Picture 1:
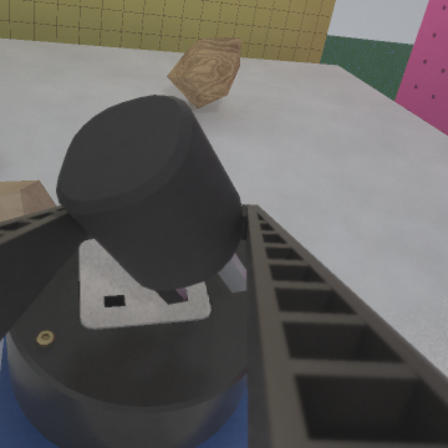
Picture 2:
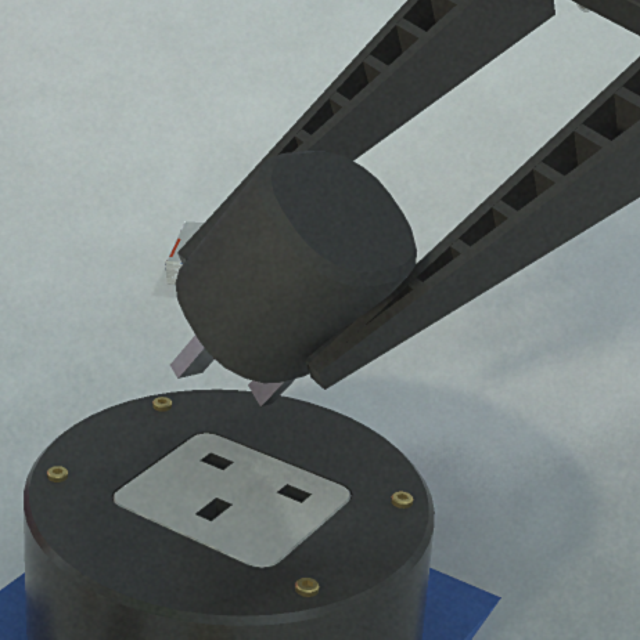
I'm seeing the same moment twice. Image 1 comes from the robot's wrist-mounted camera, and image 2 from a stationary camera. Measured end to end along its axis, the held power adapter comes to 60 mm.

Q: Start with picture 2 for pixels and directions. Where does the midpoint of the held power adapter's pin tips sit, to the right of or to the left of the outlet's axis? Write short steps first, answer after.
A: Tip at (208, 364), outlet at (232, 494)
Gap along the axis ≈ 22.0 mm
Pushed straight in, it lands at (205, 443)
Its miss has a component of 28.5 px to the left
Scale that way ≈ 4.18 px/mm
Offset = 28.5 / 4.18 = 6.8 mm
Final answer: left
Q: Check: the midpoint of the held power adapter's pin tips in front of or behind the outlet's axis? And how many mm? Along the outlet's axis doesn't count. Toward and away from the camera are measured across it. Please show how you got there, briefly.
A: Picture 2: tip at (208, 364), outlet at (232, 494)
Picture 1: tip at (211, 266), outlet at (144, 277)
Let g be the gap along the axis, d the offset away from picture 2's camera, and s the offset to the right in picture 2
s ≈ -6.8 mm
In picture 2 it looks 30.5 mm out along the axis: 0.83 g + 0.56 d + 0.01 s = 30.5
In picture 1 it looks 6.4 mm out along the axis: 0.63 g - 0.52 d - 0.57 s = 6.4
Solving: g = 22.1 mm, d = 21.9 mm
Final answer: behind, 21.9 mm
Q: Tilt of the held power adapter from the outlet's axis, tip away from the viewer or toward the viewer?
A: away
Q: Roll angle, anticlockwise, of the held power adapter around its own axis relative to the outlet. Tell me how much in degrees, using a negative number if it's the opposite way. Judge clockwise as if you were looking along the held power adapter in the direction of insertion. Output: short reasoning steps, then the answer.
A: Across its tip, its midline runs from (180, 317) to (237, 413)
Matched to the outlet, that would run from (169, 321) to (247, 409)
So it's rolled about 15° clockwise
Final answer: -15
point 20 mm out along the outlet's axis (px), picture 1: (151, 239)
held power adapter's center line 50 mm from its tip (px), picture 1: (139, 169)
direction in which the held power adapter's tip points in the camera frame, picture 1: [0.32, 0.65, 0.69]
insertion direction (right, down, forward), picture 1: [-0.25, 0.78, 0.58]
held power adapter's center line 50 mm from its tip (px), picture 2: (319, 238)
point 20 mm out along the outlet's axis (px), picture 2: (235, 421)
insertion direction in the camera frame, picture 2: [-0.01, 0.91, 0.41]
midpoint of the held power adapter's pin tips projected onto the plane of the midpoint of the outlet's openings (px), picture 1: (199, 306)
